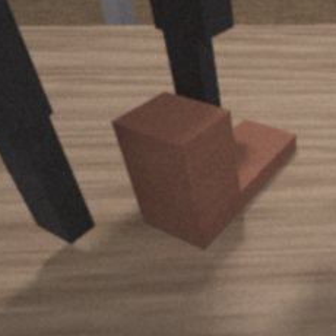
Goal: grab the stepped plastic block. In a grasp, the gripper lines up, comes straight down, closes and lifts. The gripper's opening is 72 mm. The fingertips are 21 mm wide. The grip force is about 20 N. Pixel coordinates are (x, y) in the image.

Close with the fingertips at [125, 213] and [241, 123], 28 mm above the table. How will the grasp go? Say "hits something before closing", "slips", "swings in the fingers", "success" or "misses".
success
